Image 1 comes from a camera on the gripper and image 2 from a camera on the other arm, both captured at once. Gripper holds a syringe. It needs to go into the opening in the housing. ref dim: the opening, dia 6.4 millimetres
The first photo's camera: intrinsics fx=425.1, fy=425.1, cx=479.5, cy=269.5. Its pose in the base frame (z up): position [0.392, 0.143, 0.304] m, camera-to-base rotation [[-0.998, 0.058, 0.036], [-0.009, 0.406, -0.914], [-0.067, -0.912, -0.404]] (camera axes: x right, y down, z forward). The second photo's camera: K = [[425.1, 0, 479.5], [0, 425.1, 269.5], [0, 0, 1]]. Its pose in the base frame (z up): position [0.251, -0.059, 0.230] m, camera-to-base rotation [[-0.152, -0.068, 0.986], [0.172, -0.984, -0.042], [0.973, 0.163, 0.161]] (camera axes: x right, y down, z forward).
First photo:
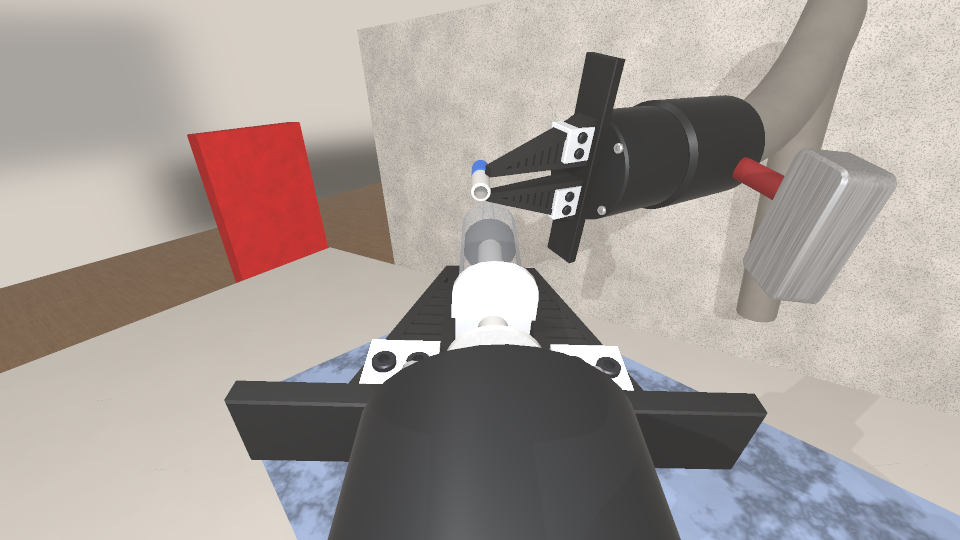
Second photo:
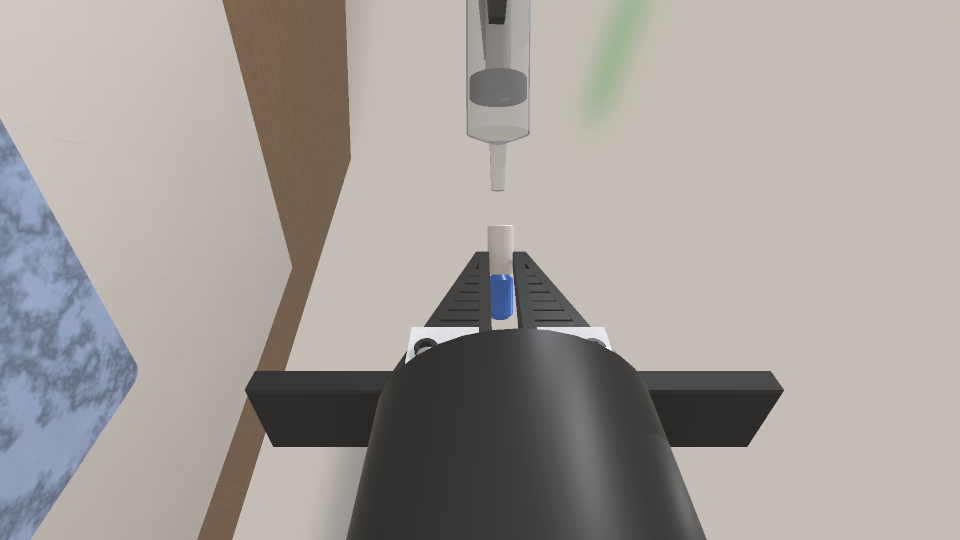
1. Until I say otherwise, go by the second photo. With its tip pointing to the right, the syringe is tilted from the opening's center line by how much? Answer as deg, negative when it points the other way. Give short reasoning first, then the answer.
Tip at (497, 190)
50 mm back along its center line: (498, 36)
If it were straight, that would be at (498, 36)
The difference has a component of 0.0 px to the right
At about 3.04 px/mm, that's 0.0 / 3.04 = 0.0 mm
Its rear end leans asin(0.0 / 50) = 0° that way
So: 0

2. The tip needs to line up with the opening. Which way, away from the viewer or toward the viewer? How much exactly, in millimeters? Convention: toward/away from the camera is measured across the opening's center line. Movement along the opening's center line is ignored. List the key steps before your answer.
The second photo: tip at (497, 190), opening at (500, 225)
The first photo: tip at (488, 206), opening at (480, 192)
Let g be the gap along the axis, d the offset away from the second photo's camera, and s the offset to the right in the second photo
s ≈ -0.9 mm
In the second photo it looks 11.7 mm out along the axis: 1.0 g - 0.04 d = 11.7
In the first photo it looks 3.1 mm across the axis (right is positive): -0.99 d + 0.14 s = 3.1
Solving: g = 11.6 mm, d = -3.3 mm
So: Away, 3.3 mm

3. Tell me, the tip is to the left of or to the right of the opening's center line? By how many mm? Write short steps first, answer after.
Tip at (497, 190), opening at (500, 225)
Gap along the axis ≈ 11.6 mm
Pushed straight in, it lands at (497, 225)
Its miss has a component of 2.7 px to the left
Scale that way ≈ 2.92 px/mm
Offset = 2.7 / 2.92 = 0.9 mm
So: Left, 0.9 mm
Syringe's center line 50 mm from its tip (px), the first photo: (490, 270)
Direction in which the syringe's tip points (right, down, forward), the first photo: [0.00, -0.56, 0.83]
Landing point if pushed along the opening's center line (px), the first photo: (487, 195)

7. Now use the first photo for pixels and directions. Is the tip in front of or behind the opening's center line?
Behind

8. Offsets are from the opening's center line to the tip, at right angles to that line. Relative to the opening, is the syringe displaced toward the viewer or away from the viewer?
Away from the viewer

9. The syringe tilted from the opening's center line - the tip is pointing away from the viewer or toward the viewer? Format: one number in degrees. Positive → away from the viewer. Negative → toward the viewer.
0
